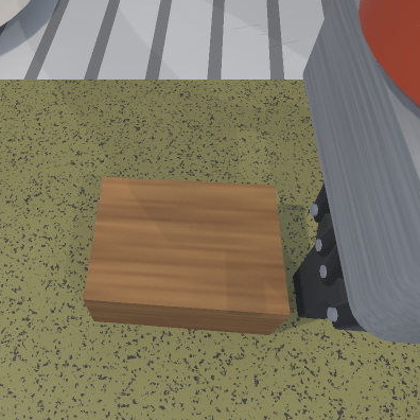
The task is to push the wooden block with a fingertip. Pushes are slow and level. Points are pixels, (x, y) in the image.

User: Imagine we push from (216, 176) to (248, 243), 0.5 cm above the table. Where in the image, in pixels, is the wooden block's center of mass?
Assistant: (183, 253)

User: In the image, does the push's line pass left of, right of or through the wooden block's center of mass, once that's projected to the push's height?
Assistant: Right of it

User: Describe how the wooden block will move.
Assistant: It slides, and turns clockwise by about 30° (seen from above).
